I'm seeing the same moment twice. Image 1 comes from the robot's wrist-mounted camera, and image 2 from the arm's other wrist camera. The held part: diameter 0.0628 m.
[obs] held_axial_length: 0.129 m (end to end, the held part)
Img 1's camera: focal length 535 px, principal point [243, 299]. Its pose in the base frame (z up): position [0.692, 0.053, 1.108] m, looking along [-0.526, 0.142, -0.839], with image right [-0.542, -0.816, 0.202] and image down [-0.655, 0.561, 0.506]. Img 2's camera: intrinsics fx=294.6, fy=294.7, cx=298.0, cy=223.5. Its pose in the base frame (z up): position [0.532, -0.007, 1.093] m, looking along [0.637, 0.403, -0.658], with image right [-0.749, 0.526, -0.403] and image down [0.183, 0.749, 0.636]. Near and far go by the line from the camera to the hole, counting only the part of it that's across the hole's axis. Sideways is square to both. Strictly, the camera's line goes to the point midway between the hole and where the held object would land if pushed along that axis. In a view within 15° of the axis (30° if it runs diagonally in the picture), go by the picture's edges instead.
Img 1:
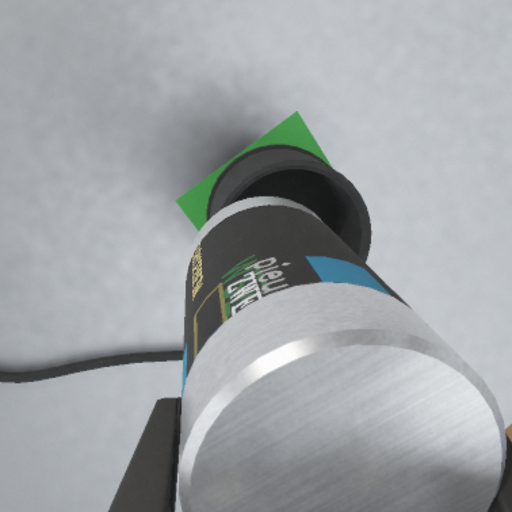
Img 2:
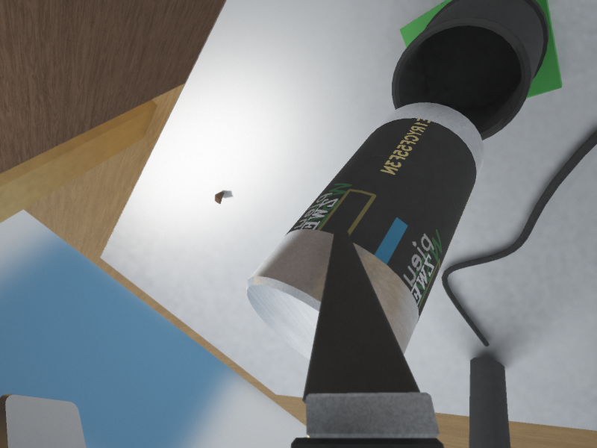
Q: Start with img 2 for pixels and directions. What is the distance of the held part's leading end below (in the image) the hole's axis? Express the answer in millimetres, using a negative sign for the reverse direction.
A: +19.3
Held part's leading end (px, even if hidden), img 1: [263, 272]
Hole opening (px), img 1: [293, 242]
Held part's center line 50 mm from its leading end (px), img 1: [282, 319]
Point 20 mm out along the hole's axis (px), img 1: [300, 253]
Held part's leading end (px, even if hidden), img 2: [424, 152]
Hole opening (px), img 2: [452, 90]
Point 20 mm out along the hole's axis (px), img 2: [442, 105]
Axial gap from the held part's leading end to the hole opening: 40.6 mm
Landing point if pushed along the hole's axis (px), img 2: [444, 120]
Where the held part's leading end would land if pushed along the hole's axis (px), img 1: [253, 245]
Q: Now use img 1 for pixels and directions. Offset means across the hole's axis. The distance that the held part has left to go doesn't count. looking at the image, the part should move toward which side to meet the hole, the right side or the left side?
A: the right side
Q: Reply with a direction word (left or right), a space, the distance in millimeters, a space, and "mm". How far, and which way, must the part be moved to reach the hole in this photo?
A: right 17.9 mm
